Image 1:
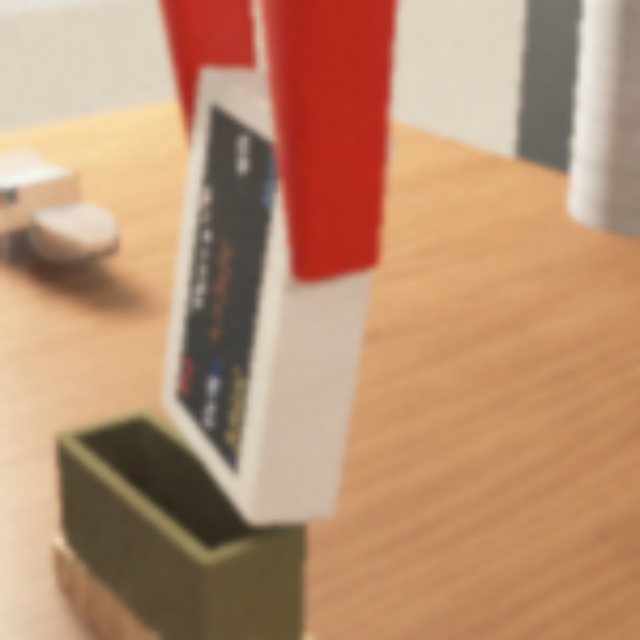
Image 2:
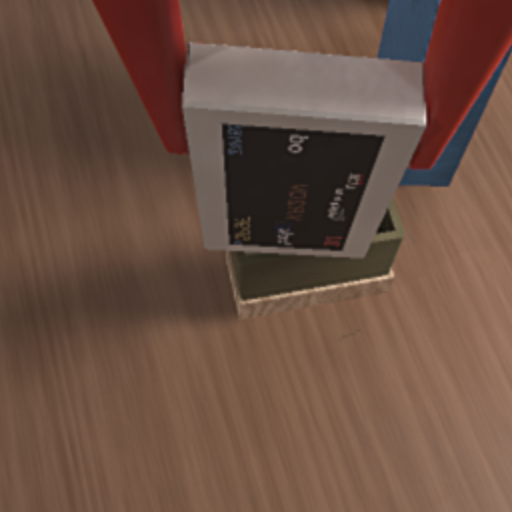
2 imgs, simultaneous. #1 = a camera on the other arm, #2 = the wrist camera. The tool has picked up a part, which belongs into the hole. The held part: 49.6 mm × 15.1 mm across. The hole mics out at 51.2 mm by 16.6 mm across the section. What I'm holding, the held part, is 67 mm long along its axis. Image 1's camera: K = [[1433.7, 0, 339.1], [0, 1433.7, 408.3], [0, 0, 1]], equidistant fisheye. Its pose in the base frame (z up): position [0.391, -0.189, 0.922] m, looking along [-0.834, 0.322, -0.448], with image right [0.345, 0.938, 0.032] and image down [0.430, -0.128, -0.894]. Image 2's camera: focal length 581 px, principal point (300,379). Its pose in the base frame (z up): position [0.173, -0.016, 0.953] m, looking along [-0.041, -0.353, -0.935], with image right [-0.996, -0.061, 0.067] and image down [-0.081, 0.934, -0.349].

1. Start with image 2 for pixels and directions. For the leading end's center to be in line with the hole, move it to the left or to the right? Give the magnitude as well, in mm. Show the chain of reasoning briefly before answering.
Leading end at (285,232), hole at (316,222)
Gap along the axis ≈ 7.2 mm
Pushed straight in, it lands at (284,245)
Its miss has a component of 28.6 px to the left
Scale that way ≈ 3.03 px/mm
Offset = 28.6 / 3.03 = 9.4 mm
=> 9.4 mm right

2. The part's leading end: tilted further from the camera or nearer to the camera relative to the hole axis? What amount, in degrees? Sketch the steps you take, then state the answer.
If it were straight, the part would be seen about 35° from end-on
It's seen about 27° from end-on
Its back end leans 35 - 27 = 8° nearer to the camera, so its leading end points further from the camera
=> 8° further

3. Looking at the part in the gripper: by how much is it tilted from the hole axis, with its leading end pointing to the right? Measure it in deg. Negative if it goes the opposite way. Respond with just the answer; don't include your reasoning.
-2

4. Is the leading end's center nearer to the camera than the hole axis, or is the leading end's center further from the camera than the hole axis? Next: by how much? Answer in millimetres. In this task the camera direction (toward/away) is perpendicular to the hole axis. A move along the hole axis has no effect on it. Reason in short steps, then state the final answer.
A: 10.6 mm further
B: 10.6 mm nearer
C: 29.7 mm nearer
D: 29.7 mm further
Image 2: leading end at (285,232), hole at (316,222)
Image 1: leading end at (240,460), hole at (172,477)
Let g be the gap along the axis, d the offset away from image 2's camera, and s the offset to the right in image 2
s ≈ -9.5 mm
In image 2 it looks -4.6 mm out along the axis: 0.59 g + 0.81 d + 0.03 s = -4.6
In image 1 it looks 2.8 mm out along the axis: 0.87 g - 0.1 d + 0.48 s = 2.8
Solving: g = 7.2 mm, d = -10.6 mm
=> B

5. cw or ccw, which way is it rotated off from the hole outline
cw

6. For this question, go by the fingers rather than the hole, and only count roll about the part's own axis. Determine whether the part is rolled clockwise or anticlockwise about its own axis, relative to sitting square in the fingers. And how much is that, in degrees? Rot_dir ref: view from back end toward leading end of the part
2° anticlockwise
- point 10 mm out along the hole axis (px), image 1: (171,430)
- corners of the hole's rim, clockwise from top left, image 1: (70,435), (142,415), (288,524), (208,552)
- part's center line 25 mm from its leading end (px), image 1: (258,331)
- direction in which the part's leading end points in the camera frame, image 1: [-0.15, 0.92, 0.37]
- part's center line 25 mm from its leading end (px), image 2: (291,190)
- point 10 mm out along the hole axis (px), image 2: (319,203)
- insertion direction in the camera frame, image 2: [-0.07, 0.35, 0.93]
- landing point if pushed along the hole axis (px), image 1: (240,495)

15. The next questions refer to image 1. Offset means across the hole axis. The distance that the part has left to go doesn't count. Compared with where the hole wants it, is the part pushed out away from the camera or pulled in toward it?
Pulled in

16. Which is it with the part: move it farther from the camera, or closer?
Move it farther from the camera, 6.8 mm.

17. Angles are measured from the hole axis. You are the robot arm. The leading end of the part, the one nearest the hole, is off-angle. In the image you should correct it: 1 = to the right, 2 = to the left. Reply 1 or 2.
1

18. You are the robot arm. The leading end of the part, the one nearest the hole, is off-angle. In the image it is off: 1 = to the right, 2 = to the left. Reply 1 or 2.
2
